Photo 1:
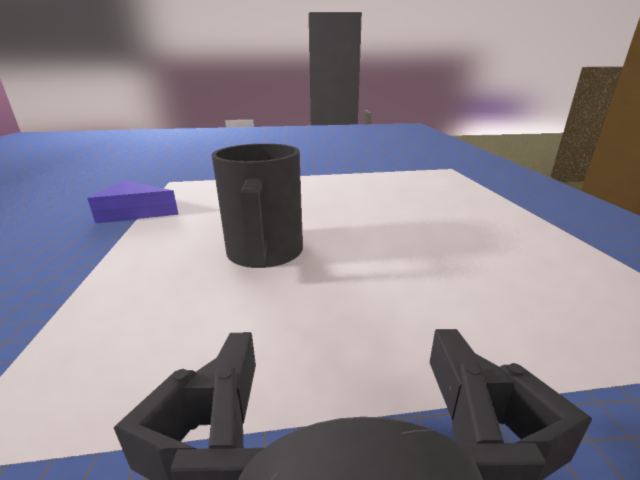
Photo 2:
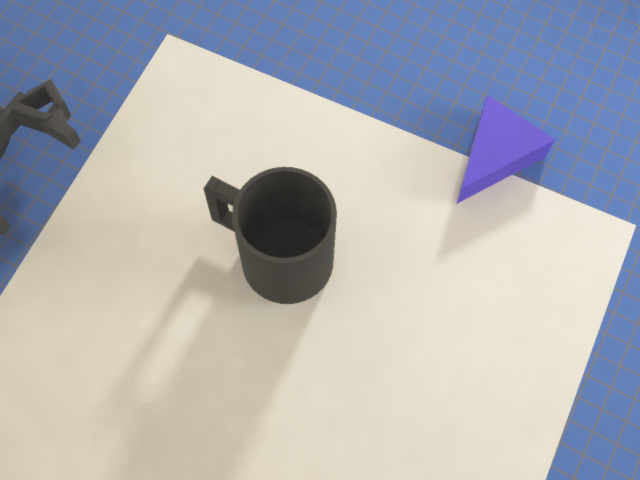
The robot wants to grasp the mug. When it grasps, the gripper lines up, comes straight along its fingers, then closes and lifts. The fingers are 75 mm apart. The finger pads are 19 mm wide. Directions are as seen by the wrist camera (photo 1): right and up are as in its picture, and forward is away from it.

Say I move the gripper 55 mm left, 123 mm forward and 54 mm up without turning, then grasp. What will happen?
It's held firmly, and lifts cleanly.

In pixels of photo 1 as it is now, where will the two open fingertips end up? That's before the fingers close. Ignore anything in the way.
(213, 230) and (310, 228)

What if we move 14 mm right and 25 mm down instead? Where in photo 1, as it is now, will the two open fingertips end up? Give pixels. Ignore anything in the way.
(288, 408) and (466, 405)

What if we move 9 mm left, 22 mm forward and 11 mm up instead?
(243, 312) and (398, 309)

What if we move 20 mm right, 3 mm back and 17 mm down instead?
(300, 391) and (481, 388)

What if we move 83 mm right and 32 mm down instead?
(450, 426) and (627, 422)
